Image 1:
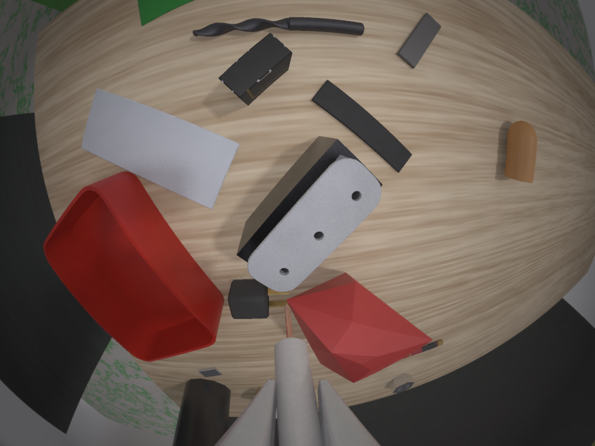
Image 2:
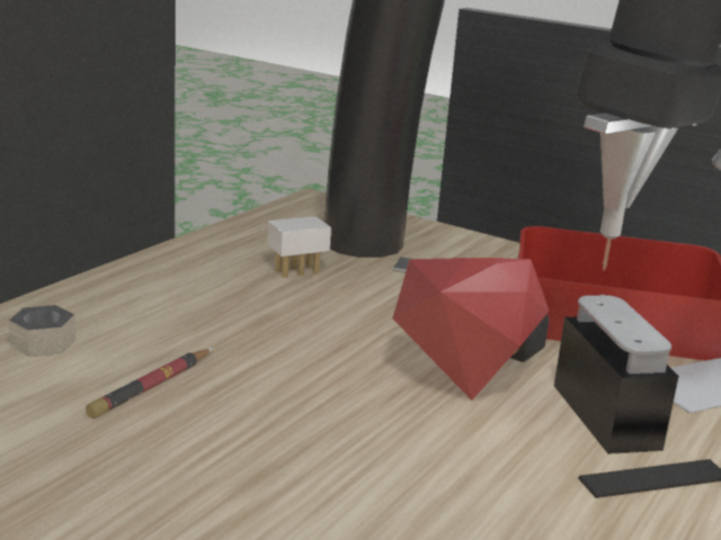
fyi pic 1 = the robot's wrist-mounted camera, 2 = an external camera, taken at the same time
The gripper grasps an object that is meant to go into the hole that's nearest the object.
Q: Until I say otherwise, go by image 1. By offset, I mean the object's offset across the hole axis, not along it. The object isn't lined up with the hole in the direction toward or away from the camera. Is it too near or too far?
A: Too far
